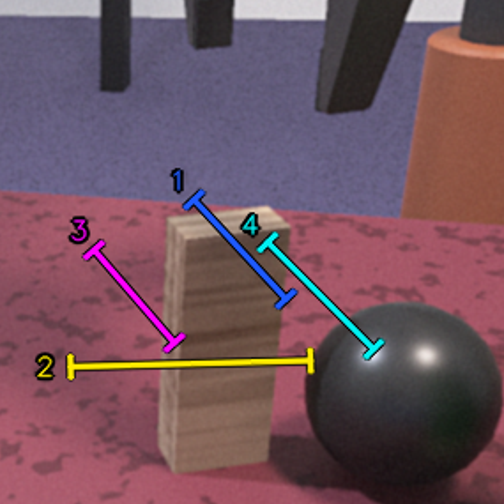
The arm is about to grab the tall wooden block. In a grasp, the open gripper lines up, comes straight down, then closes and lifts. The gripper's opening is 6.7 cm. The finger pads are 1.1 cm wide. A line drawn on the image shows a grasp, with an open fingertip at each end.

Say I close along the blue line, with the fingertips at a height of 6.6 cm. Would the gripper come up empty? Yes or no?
No
